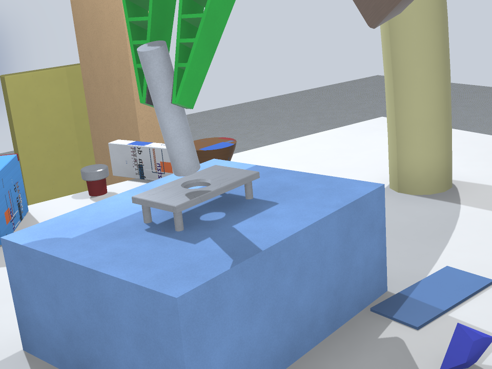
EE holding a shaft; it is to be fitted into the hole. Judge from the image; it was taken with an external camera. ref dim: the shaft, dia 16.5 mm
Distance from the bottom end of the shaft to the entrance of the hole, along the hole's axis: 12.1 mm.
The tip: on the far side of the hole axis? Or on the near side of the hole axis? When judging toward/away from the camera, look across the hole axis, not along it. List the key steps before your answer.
Tip at [187, 169], hole at [197, 183]
Gap along the axis ≈ 12.1 mm
Pushed straight in, it lands at [189, 188]
Its miss has a component of 4.1 px to the near side
Scale that way ≈ 0.47 px/mm
Offset = 4.1 / 0.47 = 8.7 mm
Answer: near side
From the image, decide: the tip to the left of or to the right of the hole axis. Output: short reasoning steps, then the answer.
Tip at [187, 169], hole at [197, 183]
Gap along the axis ≈ 12.1 mm
Pushed straight in, it lands at [189, 188]
Its miss has a component of 8.3 px left
Scale that way ≈ 1.64 px/mm
Offset = 8.3 / 1.64 = 5.1 mm
Answer: left
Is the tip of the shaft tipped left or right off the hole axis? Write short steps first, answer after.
Tip at [187, 169]
50 mm back along its center line: [165, 93]
If it were straight, that would be at [177, 87]
The difference has a component of 13.0 px left
At about 1.75 px/mm, that's 13.0 / 1.75 = 7.4 mm
Its tail end leans asin(7.4 / 50) = 9° that way, so its tip points right
Answer: right
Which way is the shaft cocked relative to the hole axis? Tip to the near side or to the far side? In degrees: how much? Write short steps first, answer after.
If it were straight, the shaft would be seen about 74° from end-on
It's seen about 64° from end-on
Its tail end leans 74 - 64 = 10° to the near side, so its tip points to the far side
Answer: far side, 10 deg
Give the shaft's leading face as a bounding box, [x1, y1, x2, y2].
[173, 163, 200, 176]
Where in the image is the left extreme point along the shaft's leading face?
[173, 173]
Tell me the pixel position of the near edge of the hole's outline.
[197, 187]
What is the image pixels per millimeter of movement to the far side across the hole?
0.5
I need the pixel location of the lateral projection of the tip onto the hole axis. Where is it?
[194, 165]
